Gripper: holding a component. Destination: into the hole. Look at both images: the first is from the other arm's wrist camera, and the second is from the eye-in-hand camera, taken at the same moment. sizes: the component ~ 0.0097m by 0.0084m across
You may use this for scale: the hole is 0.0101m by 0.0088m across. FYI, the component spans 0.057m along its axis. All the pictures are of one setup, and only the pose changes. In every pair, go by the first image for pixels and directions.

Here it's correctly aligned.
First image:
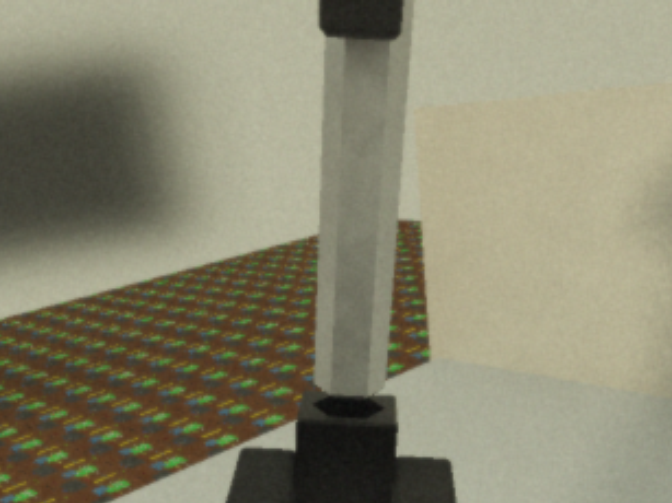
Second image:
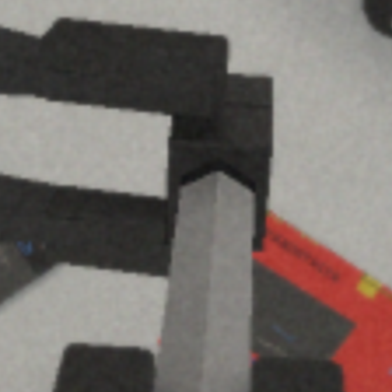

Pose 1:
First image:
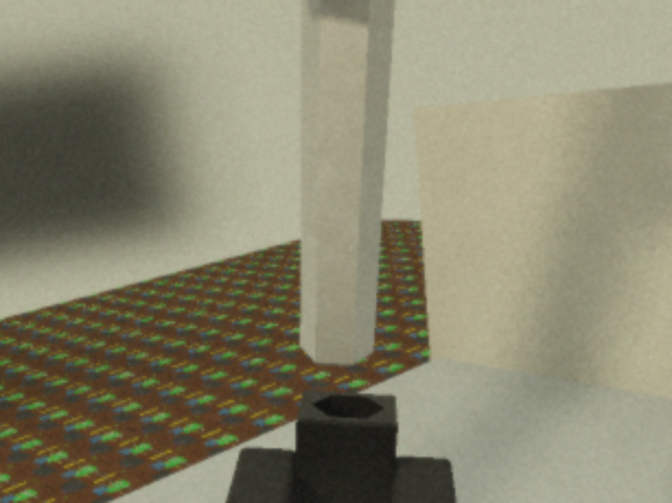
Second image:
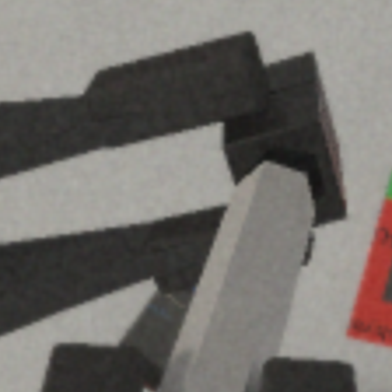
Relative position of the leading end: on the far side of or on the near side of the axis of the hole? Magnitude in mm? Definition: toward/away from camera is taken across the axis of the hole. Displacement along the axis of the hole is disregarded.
near side, 0.7 mm
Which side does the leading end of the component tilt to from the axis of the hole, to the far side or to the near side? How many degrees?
far side, 9°
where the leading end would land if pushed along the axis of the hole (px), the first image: (334, 407)
